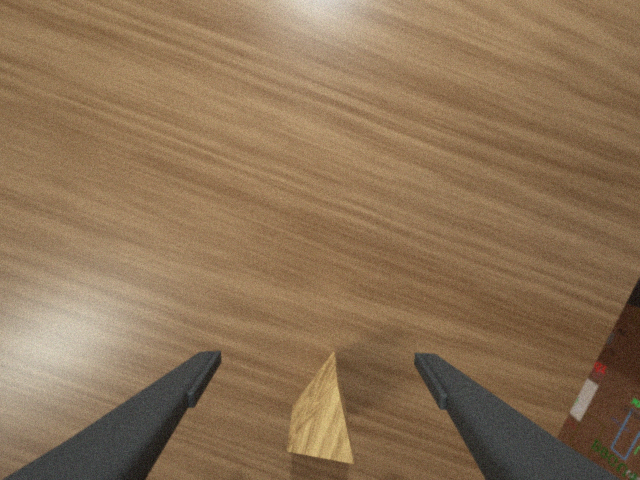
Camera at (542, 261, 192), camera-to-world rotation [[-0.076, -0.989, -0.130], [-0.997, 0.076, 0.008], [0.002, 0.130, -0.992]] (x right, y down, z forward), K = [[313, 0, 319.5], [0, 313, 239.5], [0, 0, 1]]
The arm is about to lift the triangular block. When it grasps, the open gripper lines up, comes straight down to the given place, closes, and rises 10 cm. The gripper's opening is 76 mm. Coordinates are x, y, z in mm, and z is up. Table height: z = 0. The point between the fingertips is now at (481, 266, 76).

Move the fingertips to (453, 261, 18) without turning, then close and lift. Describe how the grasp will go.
The fingers miss it, and close on air.

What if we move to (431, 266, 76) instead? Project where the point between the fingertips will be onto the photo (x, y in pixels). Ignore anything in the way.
(326, 468)

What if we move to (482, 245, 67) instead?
(366, 341)

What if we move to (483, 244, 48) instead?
(363, 320)
